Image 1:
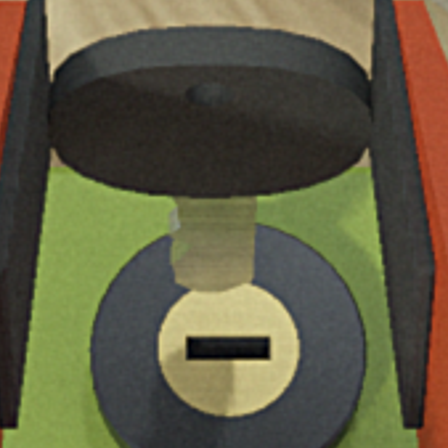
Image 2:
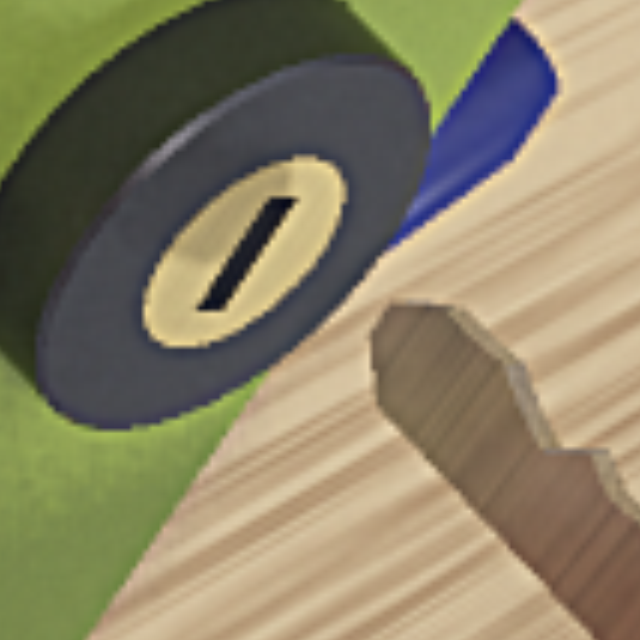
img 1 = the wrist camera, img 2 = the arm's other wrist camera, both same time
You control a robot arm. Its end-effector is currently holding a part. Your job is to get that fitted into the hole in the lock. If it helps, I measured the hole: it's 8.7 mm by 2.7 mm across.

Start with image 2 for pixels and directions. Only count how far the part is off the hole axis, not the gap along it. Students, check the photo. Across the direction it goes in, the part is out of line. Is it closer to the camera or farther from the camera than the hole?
Farther
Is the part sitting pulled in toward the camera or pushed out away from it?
Pushed out away from the camera, 3.1 mm.
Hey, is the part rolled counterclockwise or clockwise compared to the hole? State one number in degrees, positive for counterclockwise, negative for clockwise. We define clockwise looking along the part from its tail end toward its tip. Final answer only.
0.0
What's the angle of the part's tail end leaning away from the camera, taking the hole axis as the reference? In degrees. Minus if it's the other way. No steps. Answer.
0.0
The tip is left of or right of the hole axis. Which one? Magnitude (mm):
3.6 mm right
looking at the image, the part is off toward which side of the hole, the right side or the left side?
the right side
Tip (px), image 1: (209, 281)
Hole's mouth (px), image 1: (228, 347)
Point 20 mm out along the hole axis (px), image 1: (230, 279)
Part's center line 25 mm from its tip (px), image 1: (210, 182)
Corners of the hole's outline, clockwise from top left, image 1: (185, 334), (270, 334), (271, 360), (185, 360)
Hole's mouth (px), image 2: (245, 254)
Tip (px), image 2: (390, 316)
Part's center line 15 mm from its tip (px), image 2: (561, 497)
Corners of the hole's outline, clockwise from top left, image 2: (269, 195), (298, 196), (222, 310), (192, 311)
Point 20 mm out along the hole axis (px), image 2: (473, 497)
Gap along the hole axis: 7.4 mm
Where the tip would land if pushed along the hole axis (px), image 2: (308, 229)
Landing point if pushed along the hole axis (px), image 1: (209, 306)
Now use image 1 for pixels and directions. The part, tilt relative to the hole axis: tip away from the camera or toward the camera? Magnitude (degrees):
0.0°
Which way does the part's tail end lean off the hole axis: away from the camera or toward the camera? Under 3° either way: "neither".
neither
